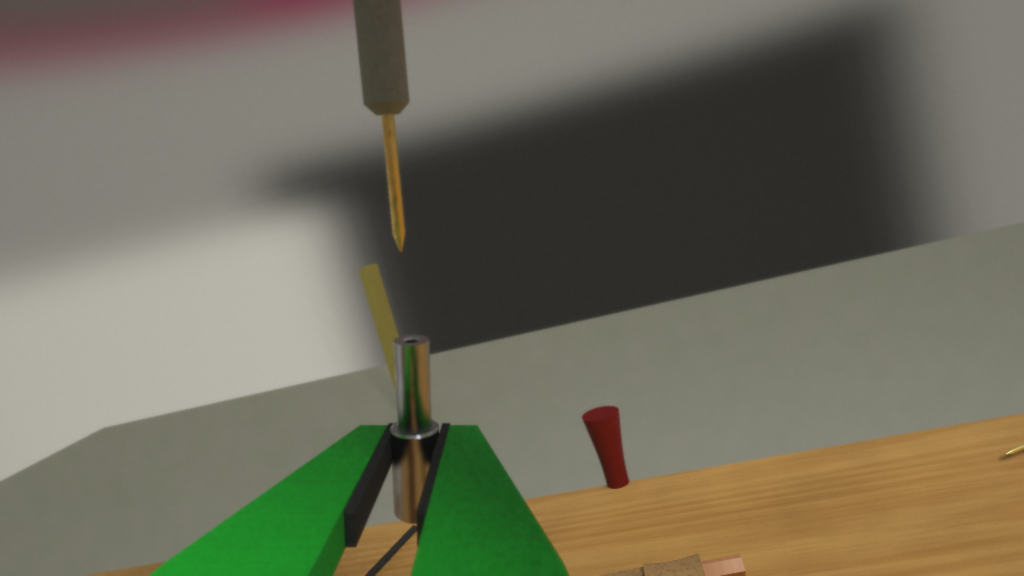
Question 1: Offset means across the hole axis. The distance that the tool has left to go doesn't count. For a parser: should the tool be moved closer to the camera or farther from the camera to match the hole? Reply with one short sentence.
It should be moved farther from the camera.
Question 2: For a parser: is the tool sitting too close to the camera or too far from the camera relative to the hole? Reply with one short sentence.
It is too close to the camera.
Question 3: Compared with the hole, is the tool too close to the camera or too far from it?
Too close
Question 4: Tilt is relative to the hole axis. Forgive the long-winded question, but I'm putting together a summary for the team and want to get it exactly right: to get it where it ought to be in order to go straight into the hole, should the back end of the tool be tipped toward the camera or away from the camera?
Toward
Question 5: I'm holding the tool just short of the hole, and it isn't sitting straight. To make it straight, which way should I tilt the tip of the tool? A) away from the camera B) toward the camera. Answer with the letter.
A
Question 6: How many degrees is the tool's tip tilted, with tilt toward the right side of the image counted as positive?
3°
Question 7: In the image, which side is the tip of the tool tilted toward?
Right
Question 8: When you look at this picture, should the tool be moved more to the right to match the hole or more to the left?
right
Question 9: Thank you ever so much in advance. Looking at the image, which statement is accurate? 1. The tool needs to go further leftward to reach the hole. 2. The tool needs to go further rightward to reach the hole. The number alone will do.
2
